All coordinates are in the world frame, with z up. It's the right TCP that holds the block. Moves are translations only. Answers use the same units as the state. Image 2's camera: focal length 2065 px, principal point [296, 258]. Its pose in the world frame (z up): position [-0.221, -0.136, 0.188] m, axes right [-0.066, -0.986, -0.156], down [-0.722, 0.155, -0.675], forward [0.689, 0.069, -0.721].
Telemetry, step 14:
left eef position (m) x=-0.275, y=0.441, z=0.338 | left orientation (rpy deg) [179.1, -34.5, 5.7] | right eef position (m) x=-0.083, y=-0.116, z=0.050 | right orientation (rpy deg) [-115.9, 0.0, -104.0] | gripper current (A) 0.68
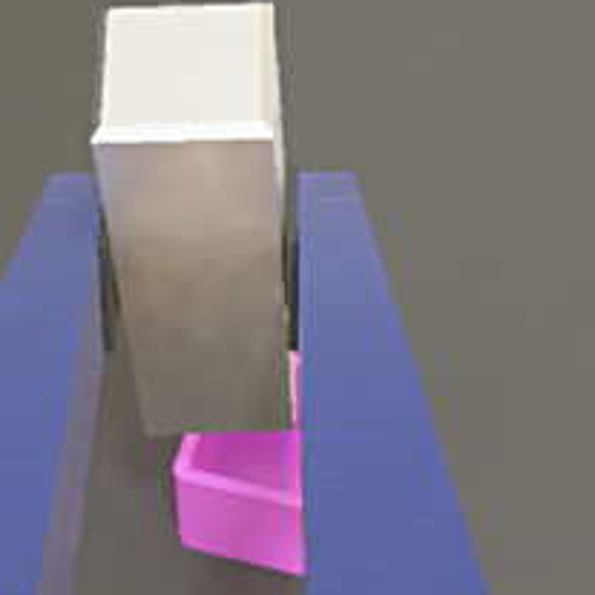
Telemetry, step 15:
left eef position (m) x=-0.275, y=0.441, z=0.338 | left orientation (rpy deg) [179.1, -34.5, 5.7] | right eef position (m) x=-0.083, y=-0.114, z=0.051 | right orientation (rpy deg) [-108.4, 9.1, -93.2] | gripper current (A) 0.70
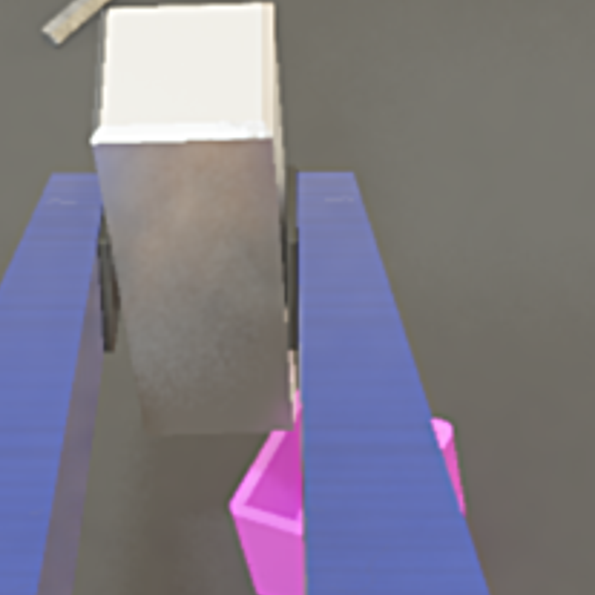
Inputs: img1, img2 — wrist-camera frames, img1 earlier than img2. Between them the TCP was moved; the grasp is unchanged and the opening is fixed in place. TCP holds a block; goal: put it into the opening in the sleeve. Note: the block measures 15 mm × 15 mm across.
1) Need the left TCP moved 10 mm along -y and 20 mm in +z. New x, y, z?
x=-0.275, y=0.431, z=0.358
